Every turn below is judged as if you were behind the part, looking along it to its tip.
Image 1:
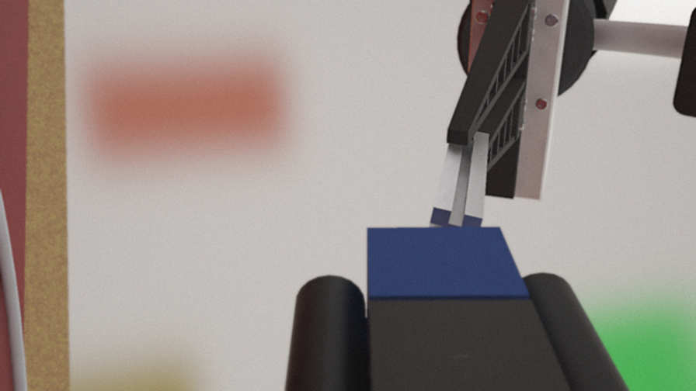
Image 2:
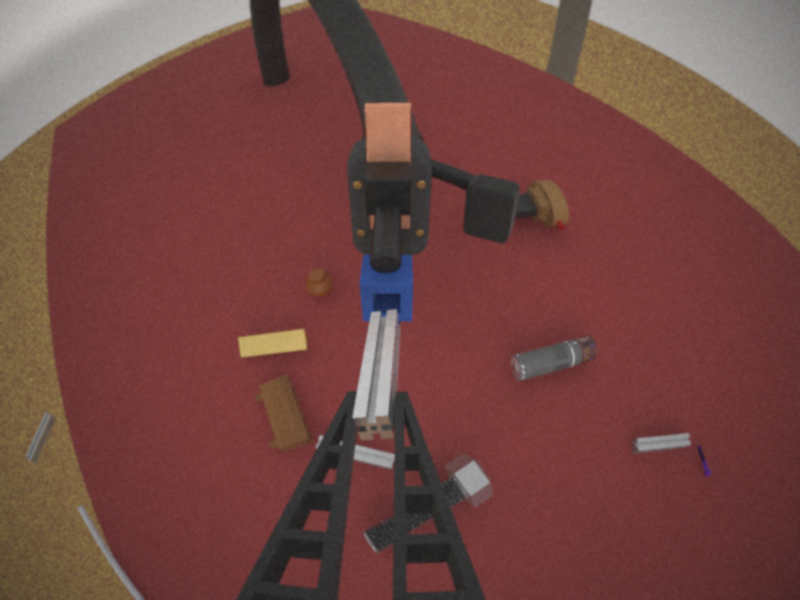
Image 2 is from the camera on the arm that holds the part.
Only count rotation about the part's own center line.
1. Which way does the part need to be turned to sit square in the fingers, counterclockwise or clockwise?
clockwise
